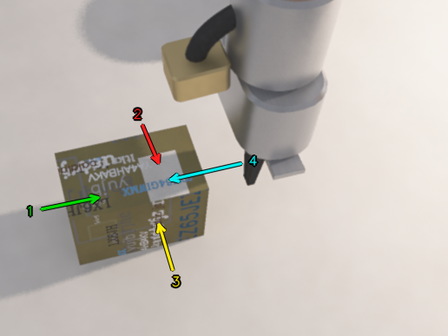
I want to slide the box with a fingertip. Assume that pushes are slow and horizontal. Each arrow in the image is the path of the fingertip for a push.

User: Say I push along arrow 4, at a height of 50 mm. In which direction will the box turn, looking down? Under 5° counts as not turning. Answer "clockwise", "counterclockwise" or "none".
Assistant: none

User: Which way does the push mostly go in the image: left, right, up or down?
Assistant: left
